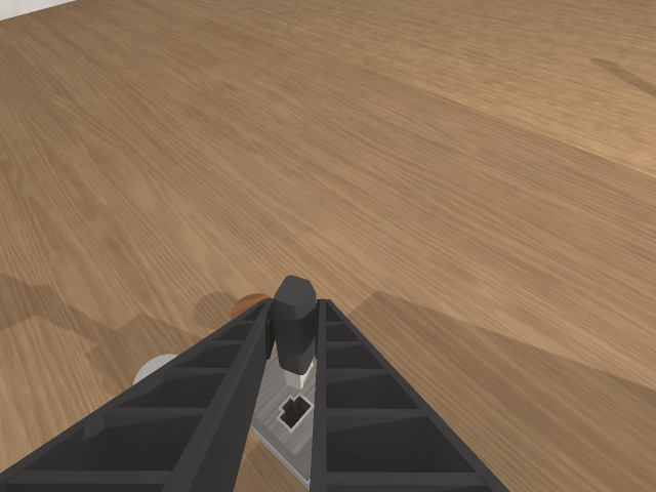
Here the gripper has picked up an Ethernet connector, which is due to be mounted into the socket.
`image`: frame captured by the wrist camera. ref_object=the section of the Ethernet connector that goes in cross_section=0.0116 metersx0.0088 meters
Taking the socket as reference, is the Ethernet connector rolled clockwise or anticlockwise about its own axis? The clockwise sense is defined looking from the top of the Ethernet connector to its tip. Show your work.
Across its tip, its midline runs from [290, 371] to [309, 378]
Matched to the socket, that would run from [292, 368] to [307, 381]
So it's rolled about 19° anticlockwise
Answer: Anticlockwise
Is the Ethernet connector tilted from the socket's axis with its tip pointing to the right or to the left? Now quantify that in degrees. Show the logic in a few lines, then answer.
Tip at [300, 375]
50 mm back along its center line: [293, 302]
If it were straight, that would be at [281, 307]
The difference has a component of 13.8 px to the right
At about 3.12 px/mm, that's 13.8 / 3.12 = 4.4 mm
Its top leans asin(4.4 / 50) = 5° that way, so its tip points to the left
Answer: Left, 5°
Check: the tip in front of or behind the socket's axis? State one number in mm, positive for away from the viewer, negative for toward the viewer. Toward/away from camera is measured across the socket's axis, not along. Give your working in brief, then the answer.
Tip at [300, 375], socket at [295, 411]
Gap along the axis ≈ 11.5 mm
Pushed straight in, it lands at [303, 386]
Its miss has a component of 20.8 px away from the viewer
Scale that way ≈ 2.28 px/mm
Offset = 20.8 / 2.28 = 9.1 mm
Answer: +9.1
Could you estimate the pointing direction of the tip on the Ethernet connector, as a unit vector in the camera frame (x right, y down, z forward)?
[-0.01, 0.70, 0.71]
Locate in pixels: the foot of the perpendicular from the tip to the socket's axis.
[291, 401]
